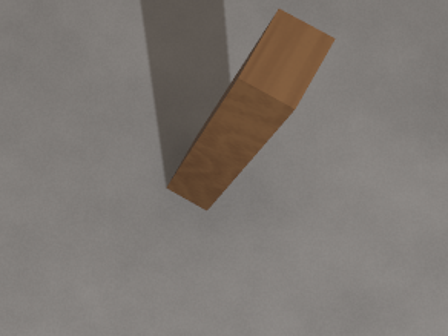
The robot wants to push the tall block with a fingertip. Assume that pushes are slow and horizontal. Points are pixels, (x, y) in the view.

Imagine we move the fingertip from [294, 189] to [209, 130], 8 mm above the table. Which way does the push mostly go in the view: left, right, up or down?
left

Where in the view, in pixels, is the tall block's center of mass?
[237, 125]

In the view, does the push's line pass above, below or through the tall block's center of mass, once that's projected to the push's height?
Above it

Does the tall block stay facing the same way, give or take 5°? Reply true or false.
false
